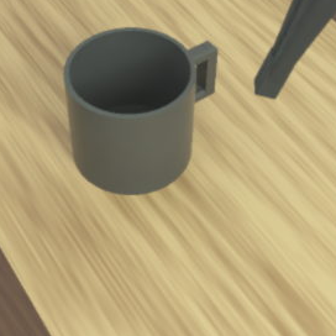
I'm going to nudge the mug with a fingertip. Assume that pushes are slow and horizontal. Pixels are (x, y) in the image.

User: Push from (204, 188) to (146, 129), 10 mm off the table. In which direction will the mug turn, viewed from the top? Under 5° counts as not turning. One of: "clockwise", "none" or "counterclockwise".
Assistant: counterclockwise
